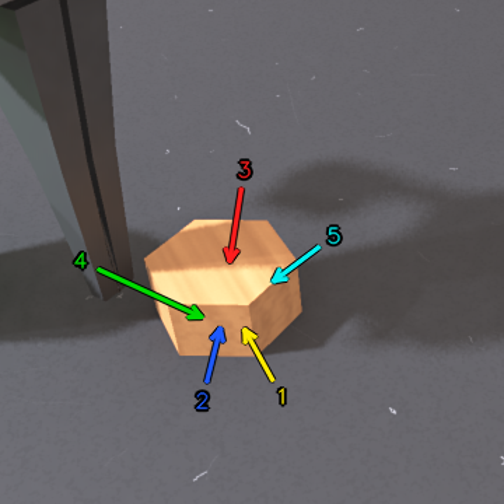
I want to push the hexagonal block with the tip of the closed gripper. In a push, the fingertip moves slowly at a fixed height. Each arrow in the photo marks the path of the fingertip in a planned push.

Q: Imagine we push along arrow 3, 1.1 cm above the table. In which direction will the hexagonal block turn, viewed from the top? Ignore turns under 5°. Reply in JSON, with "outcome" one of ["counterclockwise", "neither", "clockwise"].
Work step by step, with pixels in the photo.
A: The push goes from [241, 188] to [229, 260].
In the photo, it goes mostly down.
The center of mass is at [224, 285].
The push's line passes through the center of mass.
Pushing down, through the center of mass, slides it with almost no turn.
Answer: {"outcome": "neither"}
